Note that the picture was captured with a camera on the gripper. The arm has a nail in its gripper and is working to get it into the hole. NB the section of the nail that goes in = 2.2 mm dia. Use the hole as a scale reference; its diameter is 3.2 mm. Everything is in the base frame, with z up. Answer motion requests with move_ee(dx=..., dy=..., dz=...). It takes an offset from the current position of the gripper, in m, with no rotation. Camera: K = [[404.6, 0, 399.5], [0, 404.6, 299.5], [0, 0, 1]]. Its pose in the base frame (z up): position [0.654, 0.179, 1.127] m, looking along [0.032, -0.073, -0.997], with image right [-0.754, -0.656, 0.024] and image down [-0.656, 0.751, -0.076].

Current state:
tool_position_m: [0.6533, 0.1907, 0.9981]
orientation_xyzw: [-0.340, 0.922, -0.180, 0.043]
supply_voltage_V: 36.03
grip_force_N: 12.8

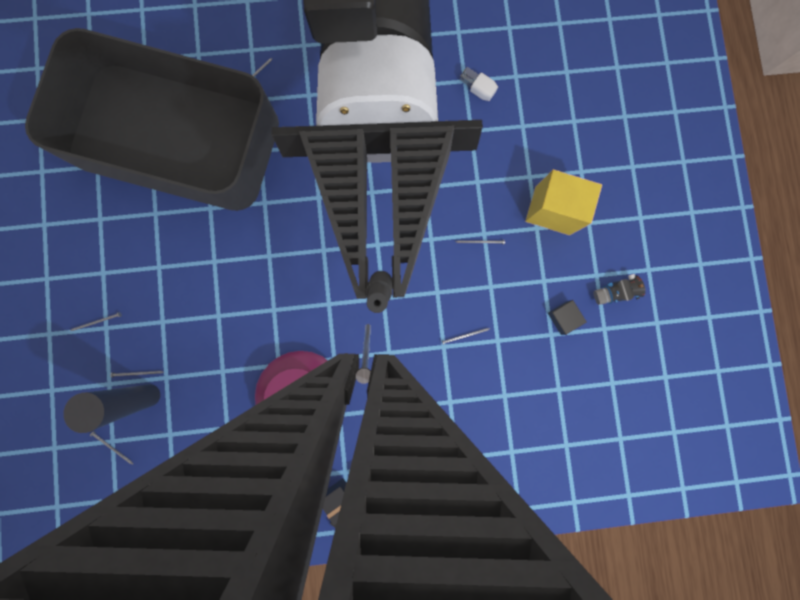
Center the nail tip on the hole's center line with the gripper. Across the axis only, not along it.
move_ee(dx=-0.0005, dy=-0.0030, dz=0.0008)
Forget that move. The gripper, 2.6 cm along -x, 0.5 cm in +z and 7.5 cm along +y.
move_ee(dx=-0.0260, dy=0.0750, dz=0.0050)
